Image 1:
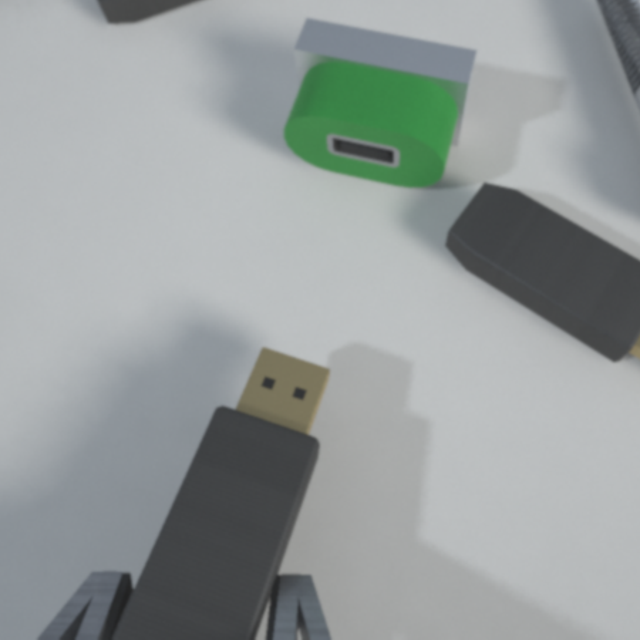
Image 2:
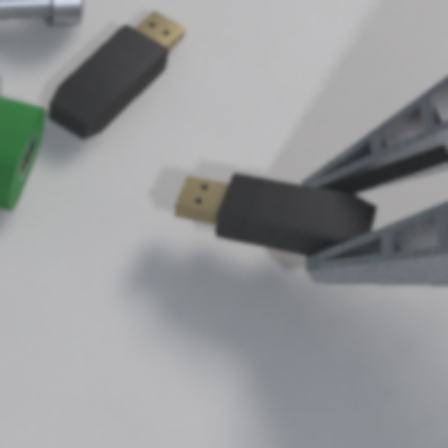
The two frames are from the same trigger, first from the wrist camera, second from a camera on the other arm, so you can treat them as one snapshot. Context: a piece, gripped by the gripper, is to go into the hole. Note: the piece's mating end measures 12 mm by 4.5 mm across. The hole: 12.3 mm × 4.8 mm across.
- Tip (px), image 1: (296, 362)
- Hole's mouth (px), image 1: (363, 150)
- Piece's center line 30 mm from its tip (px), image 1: (222, 548)
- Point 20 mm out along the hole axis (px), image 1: (335, 239)
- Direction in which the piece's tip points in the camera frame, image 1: [0.29, -0.77, 0.57]
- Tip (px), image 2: (180, 196)
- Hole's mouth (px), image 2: (28, 156)
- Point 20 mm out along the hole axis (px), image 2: (97, 174)
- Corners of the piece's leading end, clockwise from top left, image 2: (187, 174), (186, 186), (173, 217), (174, 205)
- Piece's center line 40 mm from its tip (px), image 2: (329, 225)
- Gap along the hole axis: 43.6 mm
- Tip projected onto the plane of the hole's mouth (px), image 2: (28, 156)
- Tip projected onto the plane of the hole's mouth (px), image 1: (363, 150)
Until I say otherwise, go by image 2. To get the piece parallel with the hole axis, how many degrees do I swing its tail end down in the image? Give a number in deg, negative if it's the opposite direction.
3.3
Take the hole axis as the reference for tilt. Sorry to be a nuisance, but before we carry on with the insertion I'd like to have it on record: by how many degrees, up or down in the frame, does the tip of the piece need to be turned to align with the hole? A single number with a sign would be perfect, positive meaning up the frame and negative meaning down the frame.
+3.3°
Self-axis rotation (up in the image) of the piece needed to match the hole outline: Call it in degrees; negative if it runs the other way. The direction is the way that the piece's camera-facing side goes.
-4.1
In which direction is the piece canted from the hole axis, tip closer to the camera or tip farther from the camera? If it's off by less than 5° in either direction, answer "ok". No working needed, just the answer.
Farther
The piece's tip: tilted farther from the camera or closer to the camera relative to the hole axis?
Farther
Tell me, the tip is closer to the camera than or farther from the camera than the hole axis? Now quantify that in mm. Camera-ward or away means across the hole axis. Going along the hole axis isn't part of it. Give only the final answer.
Farther, 0.1 mm
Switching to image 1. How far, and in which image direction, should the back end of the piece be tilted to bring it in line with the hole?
3.9° to the right
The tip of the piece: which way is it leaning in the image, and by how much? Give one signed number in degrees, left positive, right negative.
-3.9°
